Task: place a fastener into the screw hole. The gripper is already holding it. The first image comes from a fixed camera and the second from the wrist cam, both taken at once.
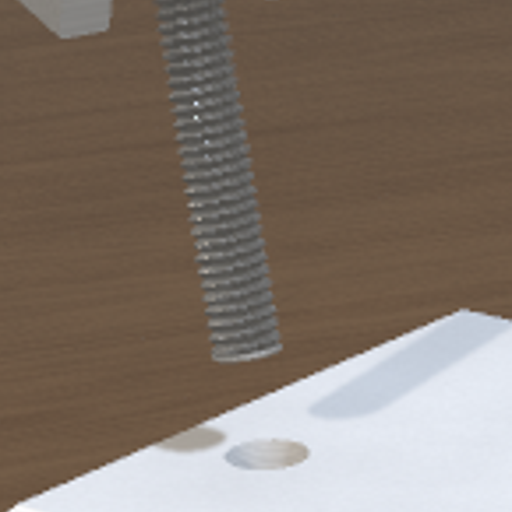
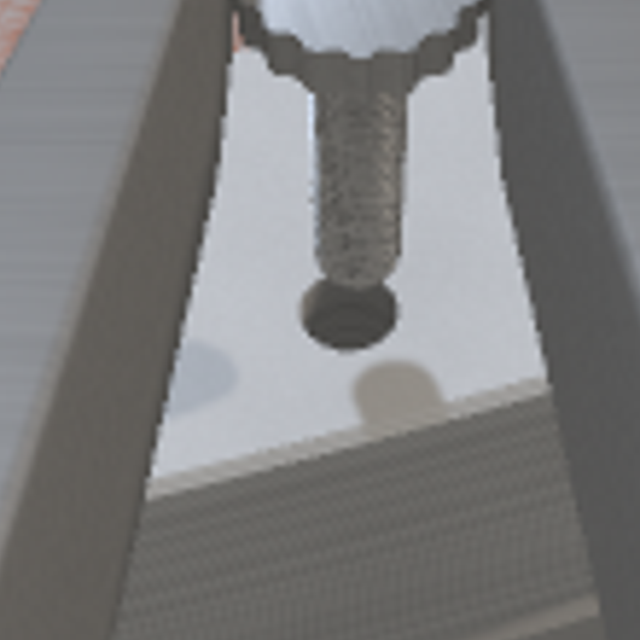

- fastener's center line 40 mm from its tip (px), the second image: (359, 14)
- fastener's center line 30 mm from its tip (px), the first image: (202, 80)
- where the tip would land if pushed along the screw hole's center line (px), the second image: (357, 322)
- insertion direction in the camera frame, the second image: [0.00, 0.74, 0.67]
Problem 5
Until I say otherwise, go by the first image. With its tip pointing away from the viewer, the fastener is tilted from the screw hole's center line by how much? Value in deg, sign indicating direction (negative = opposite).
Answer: -9.4
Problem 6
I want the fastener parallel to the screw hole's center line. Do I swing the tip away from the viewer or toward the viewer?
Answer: away
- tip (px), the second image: (357, 250)
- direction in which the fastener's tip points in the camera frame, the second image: [0.00, 0.60, 0.80]
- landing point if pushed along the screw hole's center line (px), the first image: (254, 452)
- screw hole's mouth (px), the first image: (267, 454)
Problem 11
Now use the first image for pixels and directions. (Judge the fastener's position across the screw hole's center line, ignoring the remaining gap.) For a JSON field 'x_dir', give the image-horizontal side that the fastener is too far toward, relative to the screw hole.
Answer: left
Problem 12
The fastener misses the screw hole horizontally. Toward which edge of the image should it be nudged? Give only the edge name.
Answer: right
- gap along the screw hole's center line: 11.4 mm
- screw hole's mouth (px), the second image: (348, 310)
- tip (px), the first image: (247, 354)
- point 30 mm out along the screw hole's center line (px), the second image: (347, 104)
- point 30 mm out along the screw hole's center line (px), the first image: (250, 192)
